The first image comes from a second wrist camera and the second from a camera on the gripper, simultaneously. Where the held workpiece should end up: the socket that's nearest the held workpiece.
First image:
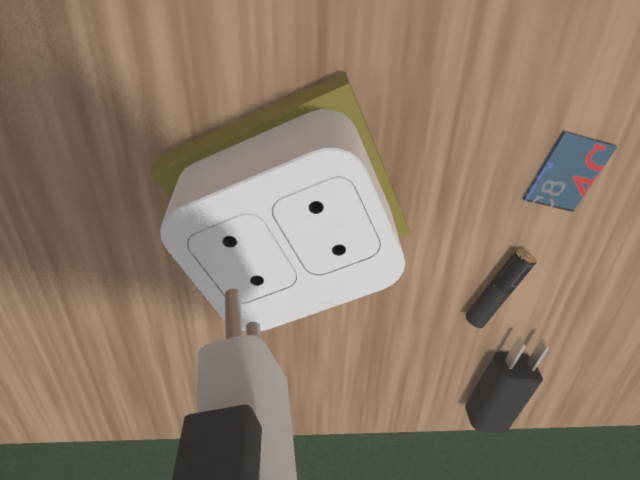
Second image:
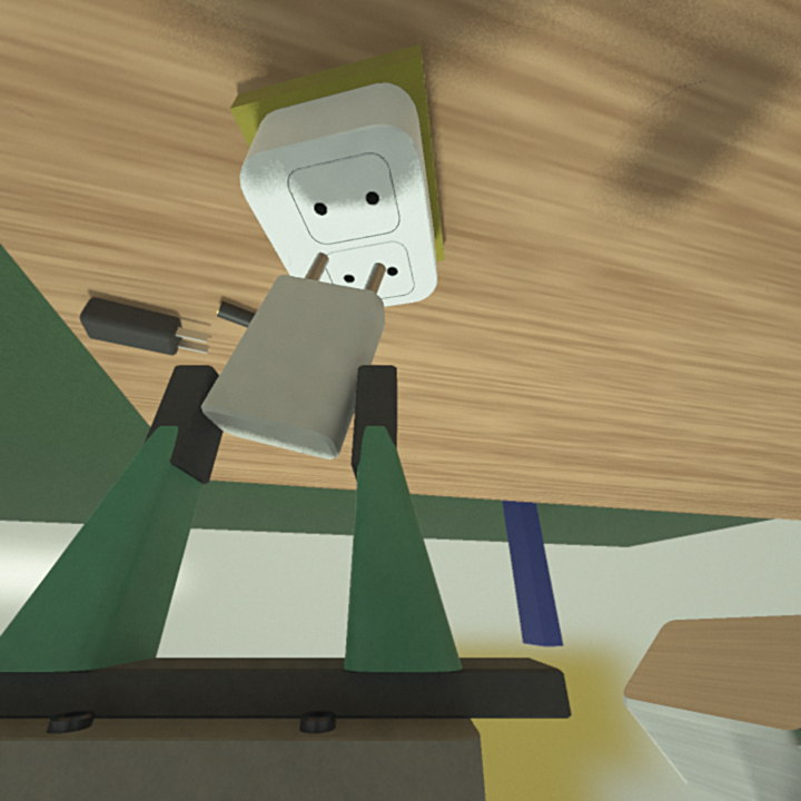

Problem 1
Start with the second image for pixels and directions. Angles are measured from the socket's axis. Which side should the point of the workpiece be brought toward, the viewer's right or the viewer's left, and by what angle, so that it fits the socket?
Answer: The viewer's left, 13°
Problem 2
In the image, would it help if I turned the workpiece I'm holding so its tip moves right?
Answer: No
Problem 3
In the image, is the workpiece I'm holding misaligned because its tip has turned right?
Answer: Yes
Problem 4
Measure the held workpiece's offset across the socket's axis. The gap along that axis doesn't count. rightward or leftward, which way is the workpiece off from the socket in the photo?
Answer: rightward
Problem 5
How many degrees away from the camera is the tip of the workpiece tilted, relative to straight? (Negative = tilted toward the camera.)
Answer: -6°
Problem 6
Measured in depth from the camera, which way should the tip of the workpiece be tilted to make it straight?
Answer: Away from the camera
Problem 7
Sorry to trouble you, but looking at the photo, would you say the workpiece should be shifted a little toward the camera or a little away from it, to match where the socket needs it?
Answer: toward
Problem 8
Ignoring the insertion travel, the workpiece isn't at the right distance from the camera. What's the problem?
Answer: It's too far from the camera.
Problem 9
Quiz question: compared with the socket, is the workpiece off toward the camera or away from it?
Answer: Away from it
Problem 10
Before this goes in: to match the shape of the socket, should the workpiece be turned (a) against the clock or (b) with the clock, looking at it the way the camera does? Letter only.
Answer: a
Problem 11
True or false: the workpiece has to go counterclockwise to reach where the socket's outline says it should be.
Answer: True.
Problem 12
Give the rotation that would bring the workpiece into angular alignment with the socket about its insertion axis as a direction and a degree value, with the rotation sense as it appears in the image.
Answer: anticlockwise 12 deg
